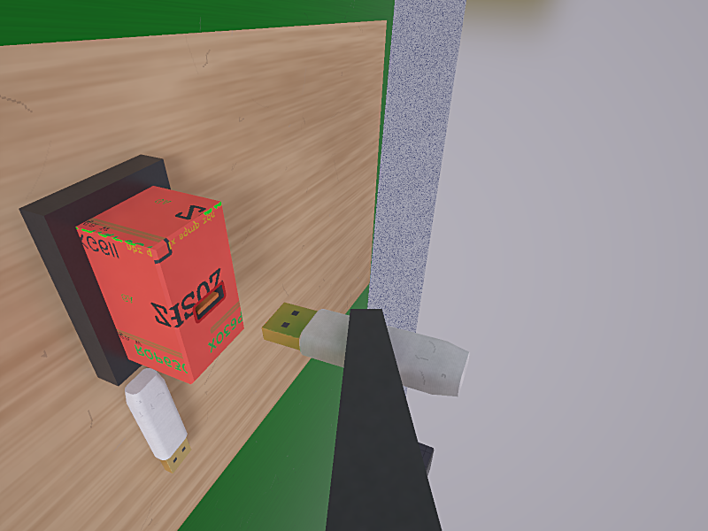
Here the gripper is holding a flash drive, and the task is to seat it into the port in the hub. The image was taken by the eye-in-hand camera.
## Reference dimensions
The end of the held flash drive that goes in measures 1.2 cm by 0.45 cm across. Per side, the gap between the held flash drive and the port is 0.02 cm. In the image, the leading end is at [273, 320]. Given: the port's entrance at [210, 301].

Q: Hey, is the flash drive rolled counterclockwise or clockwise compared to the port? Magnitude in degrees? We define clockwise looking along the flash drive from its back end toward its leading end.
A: 0°
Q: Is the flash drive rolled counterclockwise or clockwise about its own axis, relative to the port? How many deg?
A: 0°
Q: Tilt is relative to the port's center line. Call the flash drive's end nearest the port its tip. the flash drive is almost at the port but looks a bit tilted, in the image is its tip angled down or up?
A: its tip is angled down.
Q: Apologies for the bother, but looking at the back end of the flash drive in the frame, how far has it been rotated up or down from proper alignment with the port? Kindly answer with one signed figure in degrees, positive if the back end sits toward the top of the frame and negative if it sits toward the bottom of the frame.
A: +2°
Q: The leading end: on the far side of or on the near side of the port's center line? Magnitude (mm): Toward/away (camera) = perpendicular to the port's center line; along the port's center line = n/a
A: 2 mm to the near side
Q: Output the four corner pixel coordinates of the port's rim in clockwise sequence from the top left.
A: [194, 307], [221, 283], [224, 296], [197, 320]
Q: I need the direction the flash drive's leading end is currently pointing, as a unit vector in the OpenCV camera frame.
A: [-0.92, -0.20, 0.35]
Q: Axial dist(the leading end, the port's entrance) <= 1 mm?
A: No
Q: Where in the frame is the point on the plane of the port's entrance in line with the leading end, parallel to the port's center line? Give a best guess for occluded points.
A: [207, 298]
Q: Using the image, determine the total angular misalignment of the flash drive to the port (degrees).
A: 2
